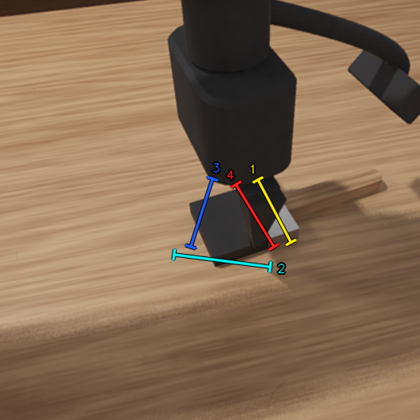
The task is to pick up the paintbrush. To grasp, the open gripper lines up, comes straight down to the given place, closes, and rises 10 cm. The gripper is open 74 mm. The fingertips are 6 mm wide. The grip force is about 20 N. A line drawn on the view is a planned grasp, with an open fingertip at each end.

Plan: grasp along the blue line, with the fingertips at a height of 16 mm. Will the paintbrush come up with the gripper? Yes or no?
No
